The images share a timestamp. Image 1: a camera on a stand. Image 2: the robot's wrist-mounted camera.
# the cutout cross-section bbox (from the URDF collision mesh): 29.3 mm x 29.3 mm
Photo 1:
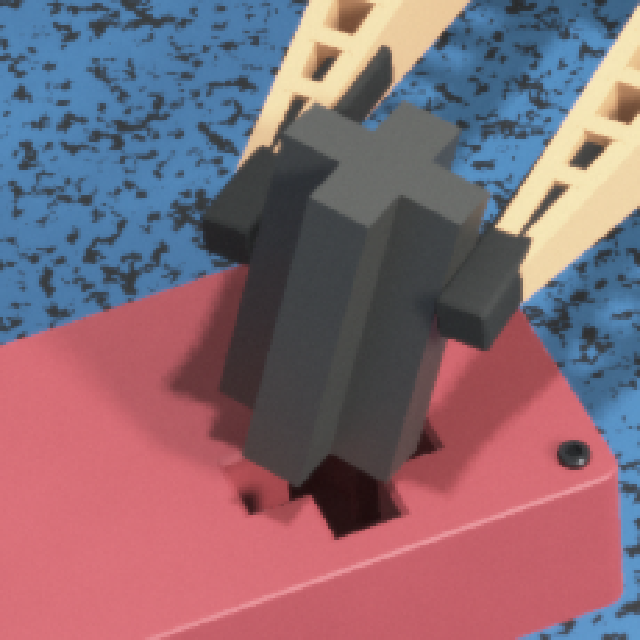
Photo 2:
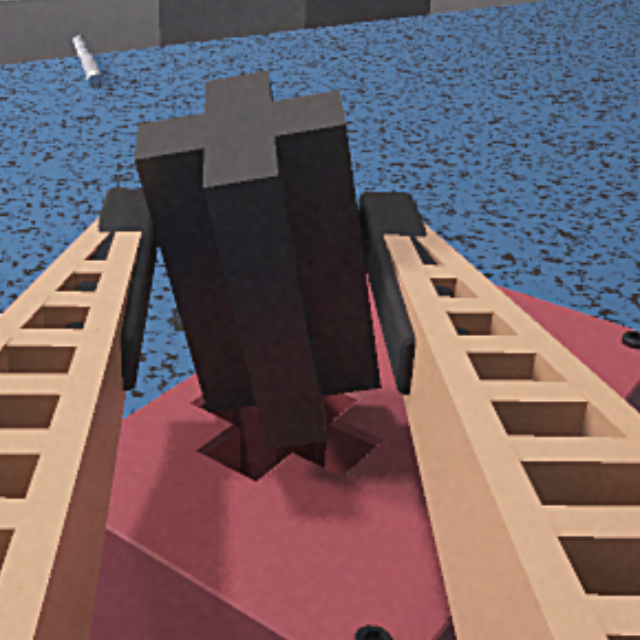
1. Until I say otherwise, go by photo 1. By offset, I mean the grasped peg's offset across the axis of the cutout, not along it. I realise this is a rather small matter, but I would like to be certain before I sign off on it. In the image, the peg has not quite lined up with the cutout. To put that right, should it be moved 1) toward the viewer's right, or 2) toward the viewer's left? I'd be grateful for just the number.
1
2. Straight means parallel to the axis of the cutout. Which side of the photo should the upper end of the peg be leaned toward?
The left.
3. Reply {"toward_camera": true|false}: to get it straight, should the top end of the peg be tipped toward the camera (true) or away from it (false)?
{"toward_camera": true}
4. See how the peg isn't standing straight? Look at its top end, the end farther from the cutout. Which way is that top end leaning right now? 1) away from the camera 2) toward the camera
1
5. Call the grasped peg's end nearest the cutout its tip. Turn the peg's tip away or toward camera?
away
